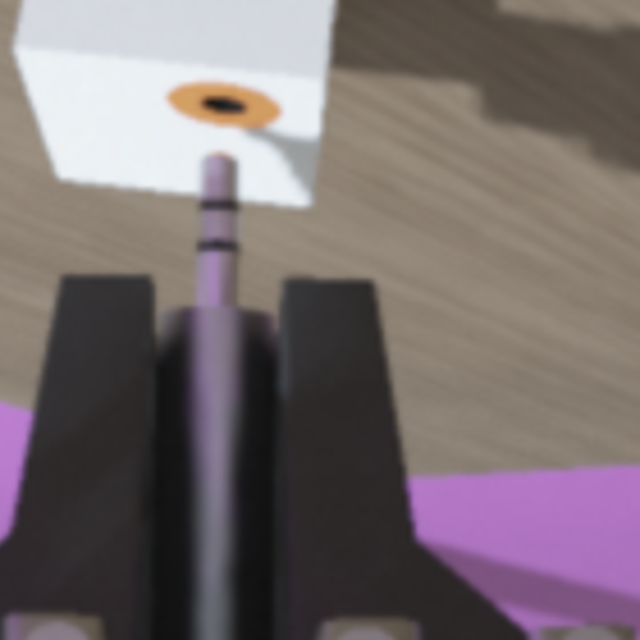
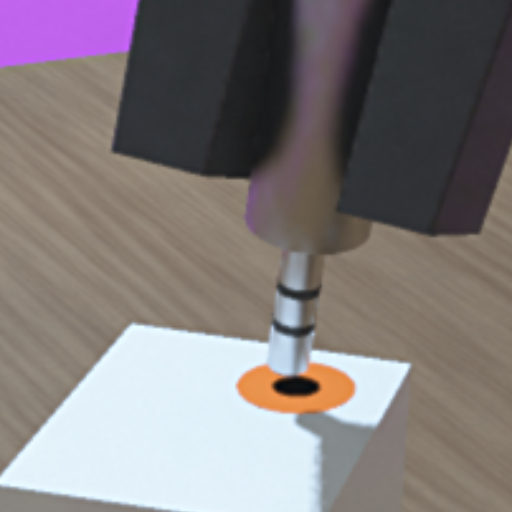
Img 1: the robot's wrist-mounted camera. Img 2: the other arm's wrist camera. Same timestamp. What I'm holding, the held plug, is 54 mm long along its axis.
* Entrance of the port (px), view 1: (224, 105)
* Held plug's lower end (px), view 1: (220, 155)
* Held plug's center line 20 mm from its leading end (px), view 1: (215, 388)
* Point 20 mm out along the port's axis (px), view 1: (191, 333)
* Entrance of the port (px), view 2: (296, 386)
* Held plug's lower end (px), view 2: (287, 368)
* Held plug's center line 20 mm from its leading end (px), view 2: (317, 157)
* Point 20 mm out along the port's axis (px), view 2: (306, 168)
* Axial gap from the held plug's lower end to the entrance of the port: 3 mm
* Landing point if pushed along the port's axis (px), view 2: (285, 403)
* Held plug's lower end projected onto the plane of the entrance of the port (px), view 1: (225, 120)
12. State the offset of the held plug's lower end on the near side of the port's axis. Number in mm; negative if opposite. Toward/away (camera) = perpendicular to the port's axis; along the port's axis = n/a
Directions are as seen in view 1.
-3
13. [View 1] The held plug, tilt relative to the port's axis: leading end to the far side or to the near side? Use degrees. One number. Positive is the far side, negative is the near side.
-4.5
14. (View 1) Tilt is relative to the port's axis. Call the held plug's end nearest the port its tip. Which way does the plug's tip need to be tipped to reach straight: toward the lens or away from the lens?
Away from the lens, by 4.5°.
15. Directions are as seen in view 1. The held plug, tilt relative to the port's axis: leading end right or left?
Left
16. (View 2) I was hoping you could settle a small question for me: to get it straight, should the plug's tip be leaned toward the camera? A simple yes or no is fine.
Yes
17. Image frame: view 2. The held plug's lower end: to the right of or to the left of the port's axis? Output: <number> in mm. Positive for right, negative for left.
-1
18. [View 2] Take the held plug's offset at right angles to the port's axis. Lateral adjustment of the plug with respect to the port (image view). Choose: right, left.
Right
